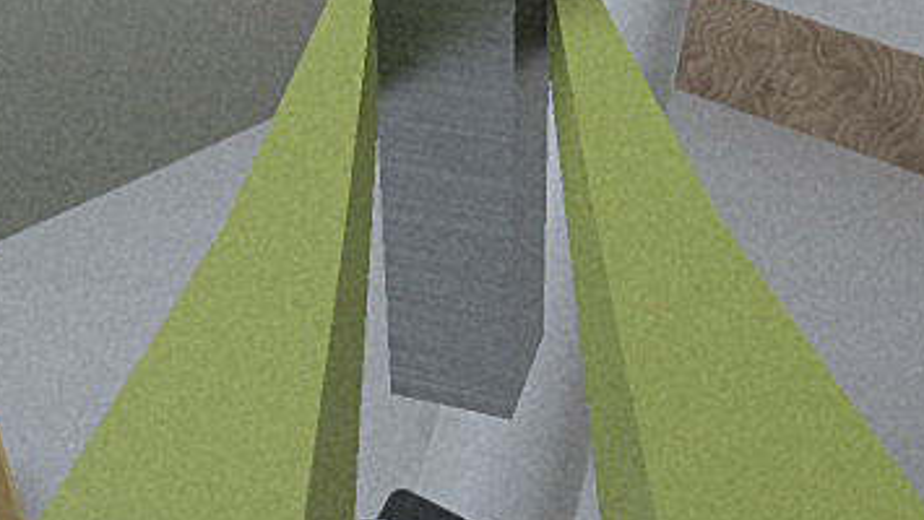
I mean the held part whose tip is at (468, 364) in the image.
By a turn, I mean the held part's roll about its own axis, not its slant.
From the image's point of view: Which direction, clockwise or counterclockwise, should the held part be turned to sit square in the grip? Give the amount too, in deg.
18 degrees counterclockwise
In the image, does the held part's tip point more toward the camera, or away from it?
away
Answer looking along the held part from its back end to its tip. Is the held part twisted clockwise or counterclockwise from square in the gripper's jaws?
clockwise
